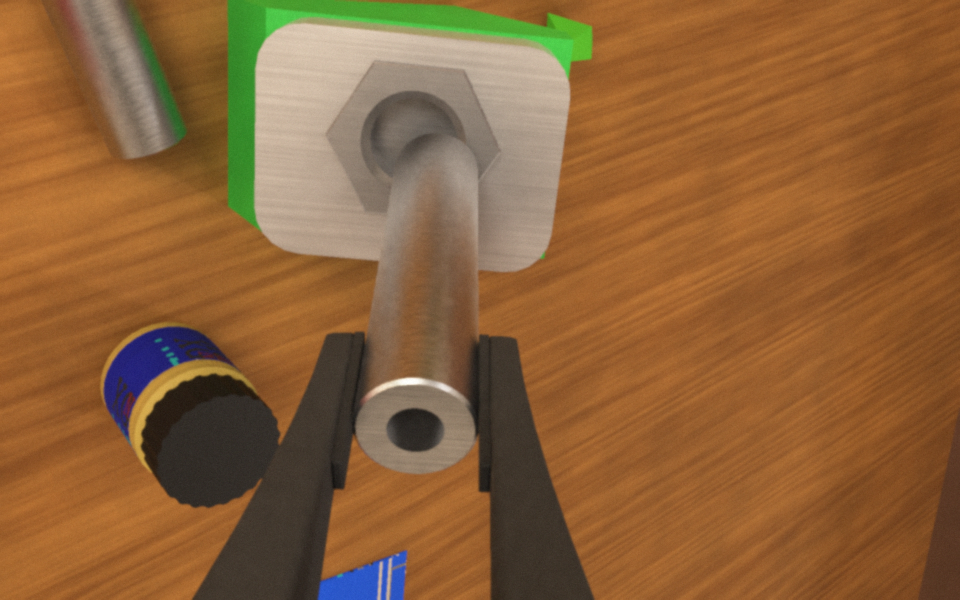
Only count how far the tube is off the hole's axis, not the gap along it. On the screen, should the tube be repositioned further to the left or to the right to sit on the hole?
It should be repositioned further to the left.
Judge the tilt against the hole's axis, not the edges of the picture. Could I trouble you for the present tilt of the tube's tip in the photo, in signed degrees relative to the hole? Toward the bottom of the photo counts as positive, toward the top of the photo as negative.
-11°
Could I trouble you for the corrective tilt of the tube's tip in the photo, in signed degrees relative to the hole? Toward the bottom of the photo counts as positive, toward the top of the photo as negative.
+11°
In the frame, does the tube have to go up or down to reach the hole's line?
It has to go up in the frame.
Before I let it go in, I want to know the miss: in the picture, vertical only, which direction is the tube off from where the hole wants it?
Down
